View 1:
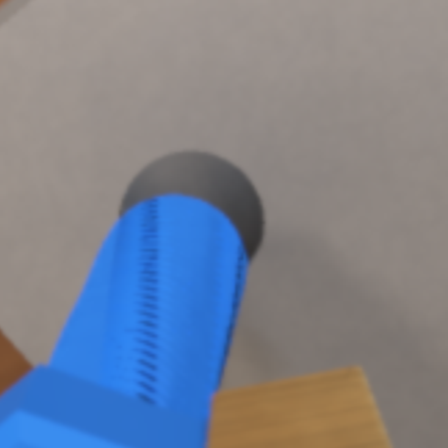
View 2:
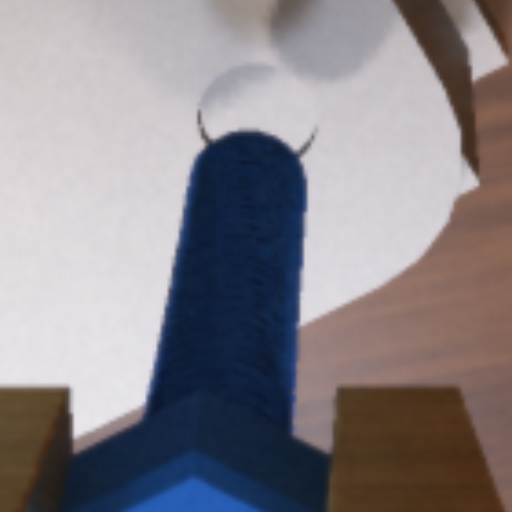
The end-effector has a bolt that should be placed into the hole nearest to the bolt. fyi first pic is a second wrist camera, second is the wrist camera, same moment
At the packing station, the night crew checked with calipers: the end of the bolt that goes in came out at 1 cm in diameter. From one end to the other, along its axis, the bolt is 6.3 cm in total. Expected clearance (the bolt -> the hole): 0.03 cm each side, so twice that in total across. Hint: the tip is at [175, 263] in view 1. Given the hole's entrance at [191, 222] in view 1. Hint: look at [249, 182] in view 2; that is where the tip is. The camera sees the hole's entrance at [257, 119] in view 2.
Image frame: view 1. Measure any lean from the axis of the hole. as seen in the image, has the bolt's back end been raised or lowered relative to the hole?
it's been lowered.
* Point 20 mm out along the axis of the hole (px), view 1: [170, 285]
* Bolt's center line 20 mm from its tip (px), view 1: [146, 344]
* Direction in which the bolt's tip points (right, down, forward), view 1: [0.03, -0.21, 0.98]
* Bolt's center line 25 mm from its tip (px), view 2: [232, 311]
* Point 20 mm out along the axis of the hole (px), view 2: [242, 212]
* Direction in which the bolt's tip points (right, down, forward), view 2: [-0.02, -0.37, 0.93]
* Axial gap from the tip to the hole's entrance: 13.8 mm
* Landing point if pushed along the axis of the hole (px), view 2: [258, 120]
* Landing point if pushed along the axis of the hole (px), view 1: [189, 221]
